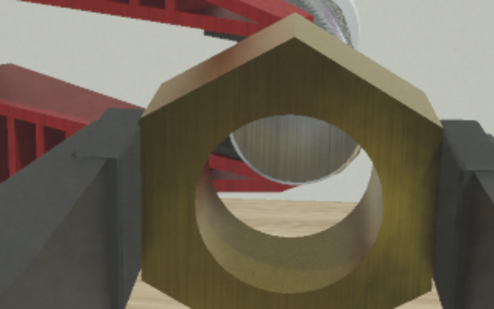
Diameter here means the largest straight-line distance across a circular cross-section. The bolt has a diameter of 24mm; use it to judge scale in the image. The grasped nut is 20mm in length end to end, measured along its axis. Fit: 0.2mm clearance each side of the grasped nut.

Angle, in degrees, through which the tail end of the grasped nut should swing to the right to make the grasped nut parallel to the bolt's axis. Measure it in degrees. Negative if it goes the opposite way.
0

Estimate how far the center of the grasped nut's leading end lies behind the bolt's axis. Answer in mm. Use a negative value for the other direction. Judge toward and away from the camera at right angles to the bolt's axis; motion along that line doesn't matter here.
3

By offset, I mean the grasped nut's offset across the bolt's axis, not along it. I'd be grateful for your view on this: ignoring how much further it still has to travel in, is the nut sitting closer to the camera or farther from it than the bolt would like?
farther
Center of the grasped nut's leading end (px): (290, 160)
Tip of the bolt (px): (297, 118)
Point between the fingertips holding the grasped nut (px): (289, 186)
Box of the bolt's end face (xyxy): [231, 53, 363, 182]
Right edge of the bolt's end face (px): (364, 120)
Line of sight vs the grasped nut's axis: 17 degrees

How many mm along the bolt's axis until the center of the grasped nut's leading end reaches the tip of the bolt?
Can't tell exactly from nearly end-on: about 13 to 30 mm. A look from the side would help.
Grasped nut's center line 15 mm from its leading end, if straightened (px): (289, 192)
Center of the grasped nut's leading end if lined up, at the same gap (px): (296, 144)
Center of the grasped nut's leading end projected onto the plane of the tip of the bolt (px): (291, 133)
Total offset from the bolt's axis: 3 mm
